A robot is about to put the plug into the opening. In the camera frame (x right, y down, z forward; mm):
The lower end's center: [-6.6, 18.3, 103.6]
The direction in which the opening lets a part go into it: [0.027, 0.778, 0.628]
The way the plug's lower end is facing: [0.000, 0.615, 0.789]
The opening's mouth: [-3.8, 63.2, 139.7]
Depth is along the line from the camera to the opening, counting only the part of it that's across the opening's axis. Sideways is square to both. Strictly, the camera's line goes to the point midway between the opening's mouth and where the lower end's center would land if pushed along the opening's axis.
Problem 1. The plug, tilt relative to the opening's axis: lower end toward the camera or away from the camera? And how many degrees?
away, 13.2°
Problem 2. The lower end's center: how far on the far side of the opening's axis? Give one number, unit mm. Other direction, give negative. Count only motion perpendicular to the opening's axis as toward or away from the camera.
+0.3
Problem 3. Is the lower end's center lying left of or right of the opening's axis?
left
